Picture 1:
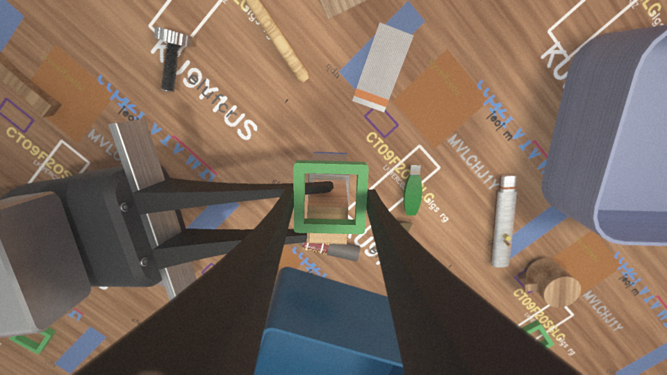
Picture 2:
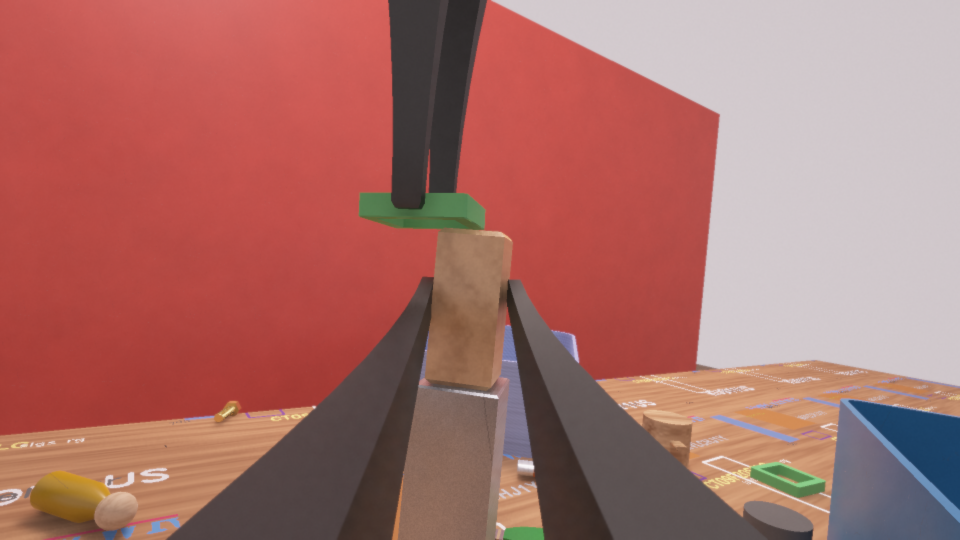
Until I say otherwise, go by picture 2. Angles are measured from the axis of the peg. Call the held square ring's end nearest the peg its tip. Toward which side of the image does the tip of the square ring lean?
Right

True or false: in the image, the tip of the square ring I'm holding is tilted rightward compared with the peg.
True

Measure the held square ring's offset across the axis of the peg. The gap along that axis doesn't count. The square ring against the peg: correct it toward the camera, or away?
toward the camera

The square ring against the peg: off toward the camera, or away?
away

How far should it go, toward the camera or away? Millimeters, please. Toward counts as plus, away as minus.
+5 mm

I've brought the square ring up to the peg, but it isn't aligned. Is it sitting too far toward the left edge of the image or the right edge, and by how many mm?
The left edge, 15 mm
